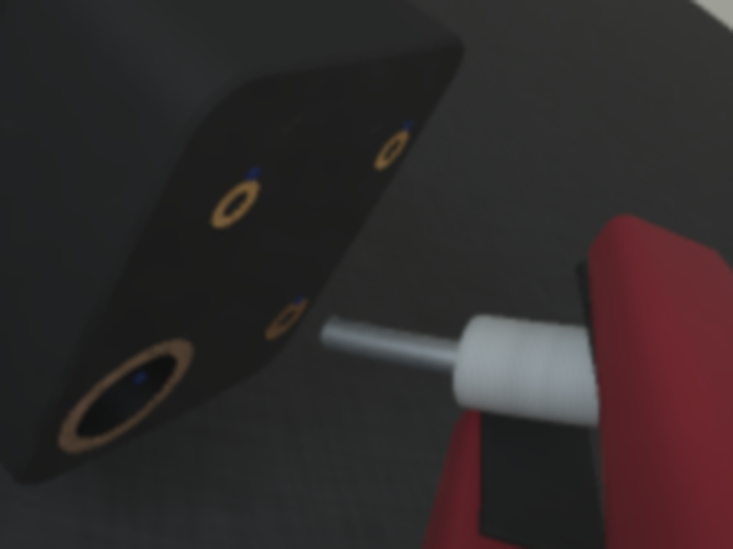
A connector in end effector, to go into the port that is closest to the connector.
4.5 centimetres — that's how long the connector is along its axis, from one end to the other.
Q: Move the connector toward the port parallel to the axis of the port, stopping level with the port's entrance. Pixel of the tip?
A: [223, 240]

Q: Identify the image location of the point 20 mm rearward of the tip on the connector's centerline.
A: [491, 364]

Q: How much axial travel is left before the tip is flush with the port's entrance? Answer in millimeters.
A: 17 mm

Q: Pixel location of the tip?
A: [326, 332]

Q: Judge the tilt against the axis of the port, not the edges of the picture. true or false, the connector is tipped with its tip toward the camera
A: false

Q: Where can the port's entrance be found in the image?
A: [235, 204]

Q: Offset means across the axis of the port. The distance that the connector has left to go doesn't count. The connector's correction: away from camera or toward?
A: Toward the camera.

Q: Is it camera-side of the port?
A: No.
